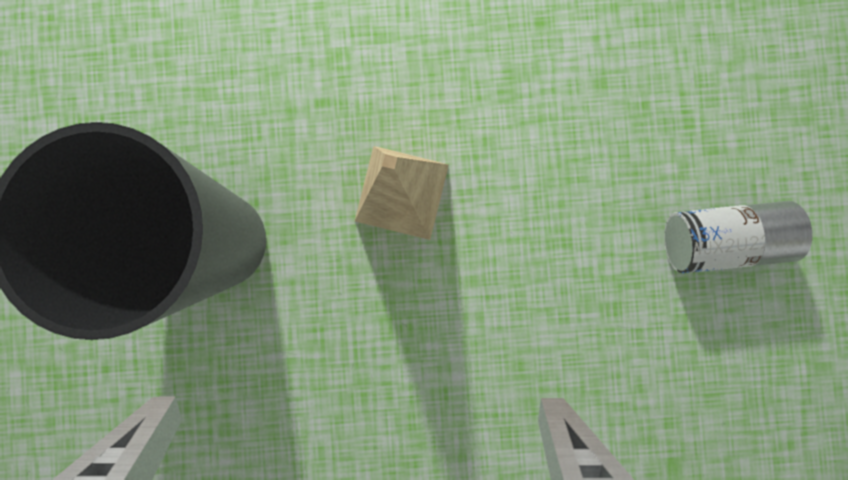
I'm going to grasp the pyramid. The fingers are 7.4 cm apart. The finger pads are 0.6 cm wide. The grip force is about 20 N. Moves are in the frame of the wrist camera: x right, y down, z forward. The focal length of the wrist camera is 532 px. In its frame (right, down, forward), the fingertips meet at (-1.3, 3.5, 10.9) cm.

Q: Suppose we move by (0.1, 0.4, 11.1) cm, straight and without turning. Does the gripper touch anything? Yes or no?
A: No

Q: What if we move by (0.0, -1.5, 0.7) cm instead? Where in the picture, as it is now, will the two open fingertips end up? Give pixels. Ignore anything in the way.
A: (193, 329) and (532, 330)

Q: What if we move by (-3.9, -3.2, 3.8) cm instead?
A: (100, 248) and (368, 248)

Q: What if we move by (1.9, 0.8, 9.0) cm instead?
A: (339, 353) and (537, 353)

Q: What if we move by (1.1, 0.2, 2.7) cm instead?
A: (268, 383) and (557, 384)

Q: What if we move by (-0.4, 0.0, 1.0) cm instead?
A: (182, 394) and (512, 395)
